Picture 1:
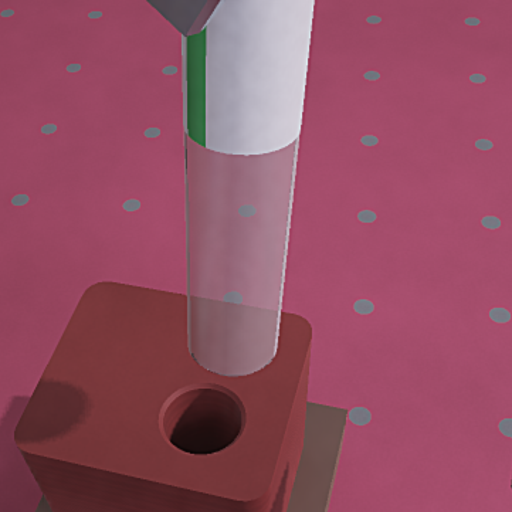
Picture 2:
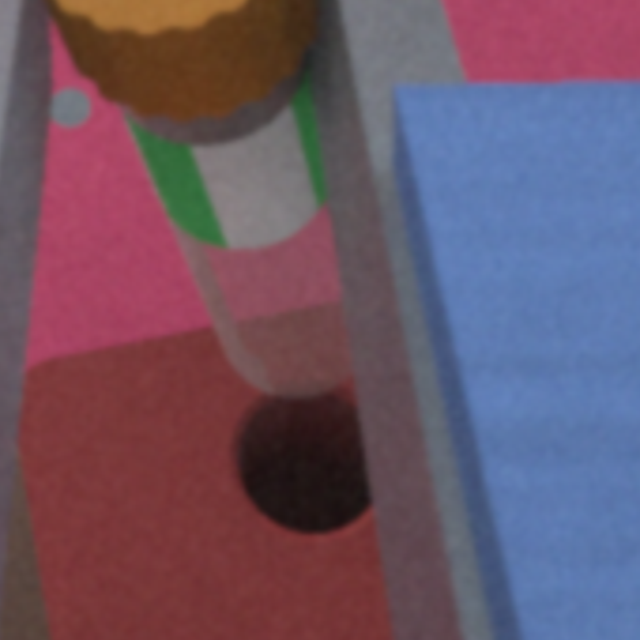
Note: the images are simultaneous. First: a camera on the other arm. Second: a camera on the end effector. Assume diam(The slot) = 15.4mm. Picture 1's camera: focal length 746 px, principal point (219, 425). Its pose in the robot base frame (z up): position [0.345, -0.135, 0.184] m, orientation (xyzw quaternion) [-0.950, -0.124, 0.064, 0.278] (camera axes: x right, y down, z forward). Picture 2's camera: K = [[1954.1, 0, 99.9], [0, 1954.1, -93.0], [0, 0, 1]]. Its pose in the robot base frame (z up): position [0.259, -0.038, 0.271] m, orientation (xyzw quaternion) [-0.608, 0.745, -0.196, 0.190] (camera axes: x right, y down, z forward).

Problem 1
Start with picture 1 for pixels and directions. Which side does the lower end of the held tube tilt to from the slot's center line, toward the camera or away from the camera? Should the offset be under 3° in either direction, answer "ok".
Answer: toward
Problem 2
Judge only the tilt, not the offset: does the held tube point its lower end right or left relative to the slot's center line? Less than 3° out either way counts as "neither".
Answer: left
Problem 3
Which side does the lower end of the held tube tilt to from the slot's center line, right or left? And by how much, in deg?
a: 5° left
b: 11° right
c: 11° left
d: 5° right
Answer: a
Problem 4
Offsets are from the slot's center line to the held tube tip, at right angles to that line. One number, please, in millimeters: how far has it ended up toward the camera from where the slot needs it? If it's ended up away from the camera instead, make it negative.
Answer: +2 mm
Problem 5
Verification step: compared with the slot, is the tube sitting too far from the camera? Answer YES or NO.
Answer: NO
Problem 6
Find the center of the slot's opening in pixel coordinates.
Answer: (202, 418)
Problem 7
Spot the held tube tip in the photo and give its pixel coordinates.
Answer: (232, 347)
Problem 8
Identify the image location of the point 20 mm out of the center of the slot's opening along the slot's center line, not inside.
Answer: (193, 353)
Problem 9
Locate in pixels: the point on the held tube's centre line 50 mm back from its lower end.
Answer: (245, 32)
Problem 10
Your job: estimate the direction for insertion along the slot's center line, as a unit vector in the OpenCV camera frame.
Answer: [0.05, 0.54, 0.84]
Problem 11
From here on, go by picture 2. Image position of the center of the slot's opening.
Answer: (310, 458)
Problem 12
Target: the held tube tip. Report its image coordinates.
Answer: (297, 326)
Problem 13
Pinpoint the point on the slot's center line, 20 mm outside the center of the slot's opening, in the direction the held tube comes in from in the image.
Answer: (320, 399)
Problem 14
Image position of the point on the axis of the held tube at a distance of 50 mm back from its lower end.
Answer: (223, 102)
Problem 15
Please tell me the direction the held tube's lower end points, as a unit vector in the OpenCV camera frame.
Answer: [0.19, 0.52, 0.83]
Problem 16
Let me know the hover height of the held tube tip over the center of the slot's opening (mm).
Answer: 23 mm
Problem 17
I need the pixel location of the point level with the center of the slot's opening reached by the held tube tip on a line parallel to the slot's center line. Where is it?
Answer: (288, 398)
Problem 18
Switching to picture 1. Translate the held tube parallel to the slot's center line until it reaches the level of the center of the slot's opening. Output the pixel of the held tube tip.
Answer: (236, 422)
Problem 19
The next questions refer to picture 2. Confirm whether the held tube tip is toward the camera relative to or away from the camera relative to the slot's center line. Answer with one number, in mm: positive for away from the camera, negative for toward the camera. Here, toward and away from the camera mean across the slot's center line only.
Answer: 6
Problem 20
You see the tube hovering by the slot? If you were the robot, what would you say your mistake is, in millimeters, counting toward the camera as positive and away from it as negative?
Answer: -6 mm
